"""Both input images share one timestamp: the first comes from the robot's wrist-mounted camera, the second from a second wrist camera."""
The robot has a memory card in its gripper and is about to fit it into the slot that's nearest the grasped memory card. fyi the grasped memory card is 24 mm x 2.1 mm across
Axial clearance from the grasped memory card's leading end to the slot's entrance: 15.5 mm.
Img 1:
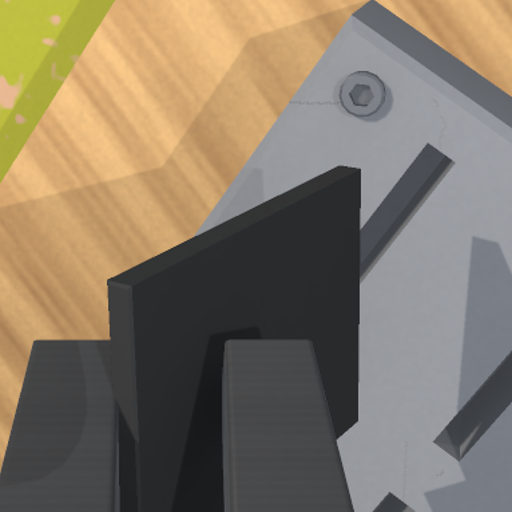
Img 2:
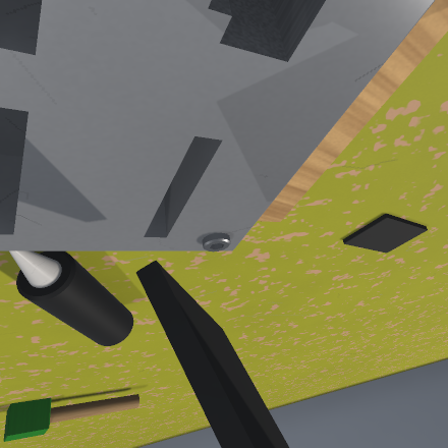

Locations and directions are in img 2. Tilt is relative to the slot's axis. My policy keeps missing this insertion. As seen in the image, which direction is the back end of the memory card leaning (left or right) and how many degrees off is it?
Right, 19 degrees
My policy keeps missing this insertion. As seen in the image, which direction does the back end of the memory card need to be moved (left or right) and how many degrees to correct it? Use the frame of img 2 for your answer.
Left, 19 degrees
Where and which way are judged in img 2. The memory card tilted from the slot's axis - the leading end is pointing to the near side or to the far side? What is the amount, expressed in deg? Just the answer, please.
far side, 10°
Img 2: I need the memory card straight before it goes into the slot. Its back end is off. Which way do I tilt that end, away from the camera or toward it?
Away from the camera.
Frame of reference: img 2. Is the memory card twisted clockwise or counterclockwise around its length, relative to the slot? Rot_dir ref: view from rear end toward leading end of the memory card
counterclockwise
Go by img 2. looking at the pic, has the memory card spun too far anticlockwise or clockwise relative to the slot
anticlockwise
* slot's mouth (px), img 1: (366, 249)
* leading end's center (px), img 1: (350, 295)
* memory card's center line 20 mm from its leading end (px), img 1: (224, 381)
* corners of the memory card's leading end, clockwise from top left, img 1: (340, 164), (362, 168), (359, 420), (338, 414)
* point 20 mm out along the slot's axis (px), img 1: (342, 315)
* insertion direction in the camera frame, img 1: [0.26, -0.21, 0.94]
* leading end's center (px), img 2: (186, 304)
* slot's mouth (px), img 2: (178, 194)
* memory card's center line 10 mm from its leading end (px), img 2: (224, 376)
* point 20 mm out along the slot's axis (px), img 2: (190, 341)
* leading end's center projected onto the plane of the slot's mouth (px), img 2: (178, 195)
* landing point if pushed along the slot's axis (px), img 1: (367, 247)
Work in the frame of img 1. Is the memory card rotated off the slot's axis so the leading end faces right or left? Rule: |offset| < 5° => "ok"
right
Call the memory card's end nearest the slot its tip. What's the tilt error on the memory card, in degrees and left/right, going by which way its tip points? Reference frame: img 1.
19° right
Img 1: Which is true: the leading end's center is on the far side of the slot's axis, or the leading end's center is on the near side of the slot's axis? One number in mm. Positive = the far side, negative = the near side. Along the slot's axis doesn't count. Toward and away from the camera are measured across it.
-0.3
